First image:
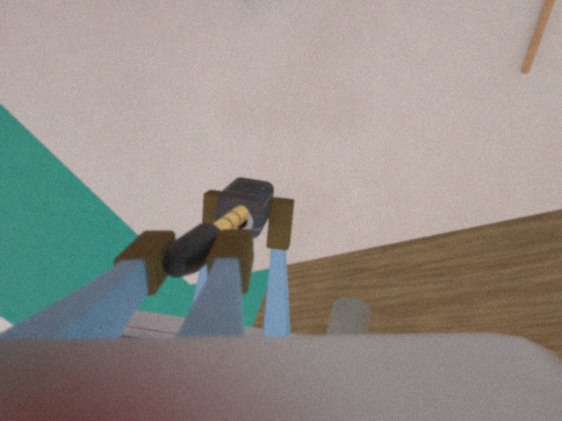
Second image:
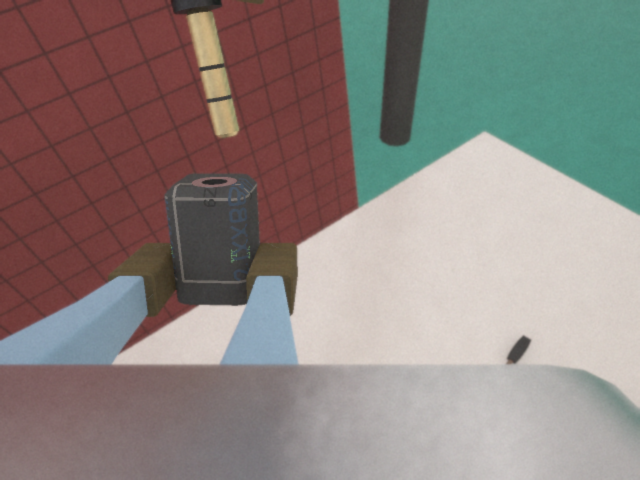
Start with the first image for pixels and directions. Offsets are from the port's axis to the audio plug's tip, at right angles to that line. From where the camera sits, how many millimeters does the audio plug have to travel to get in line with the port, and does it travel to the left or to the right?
3 mm, to the left
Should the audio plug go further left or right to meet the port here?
left
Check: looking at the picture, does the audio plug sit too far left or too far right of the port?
Too far right
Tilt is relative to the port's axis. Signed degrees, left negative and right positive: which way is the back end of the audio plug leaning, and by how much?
-9.2°
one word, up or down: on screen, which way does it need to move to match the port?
down
